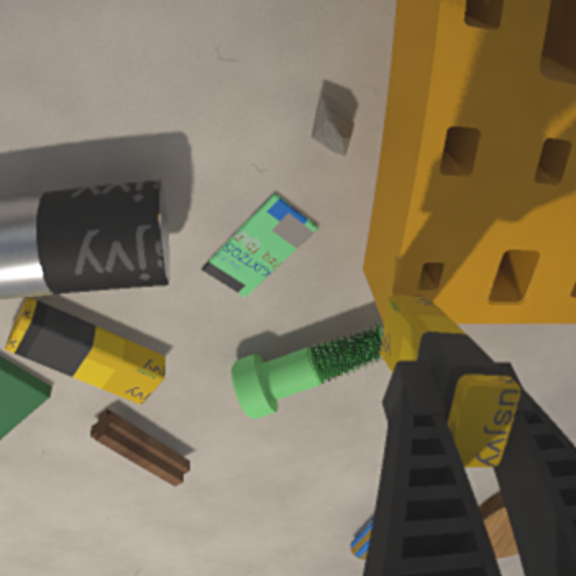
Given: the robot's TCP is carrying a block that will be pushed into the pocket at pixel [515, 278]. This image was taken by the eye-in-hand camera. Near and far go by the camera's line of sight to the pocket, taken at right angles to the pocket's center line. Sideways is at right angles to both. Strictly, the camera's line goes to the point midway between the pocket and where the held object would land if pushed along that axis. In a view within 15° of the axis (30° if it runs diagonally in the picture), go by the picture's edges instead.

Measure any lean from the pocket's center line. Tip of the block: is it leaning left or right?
Left.
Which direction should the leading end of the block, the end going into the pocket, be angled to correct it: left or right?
right
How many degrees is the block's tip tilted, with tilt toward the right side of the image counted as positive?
-11°
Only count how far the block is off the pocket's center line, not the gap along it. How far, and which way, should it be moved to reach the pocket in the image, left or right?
38.9 mm right
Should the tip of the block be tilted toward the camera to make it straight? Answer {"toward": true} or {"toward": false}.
{"toward": true}
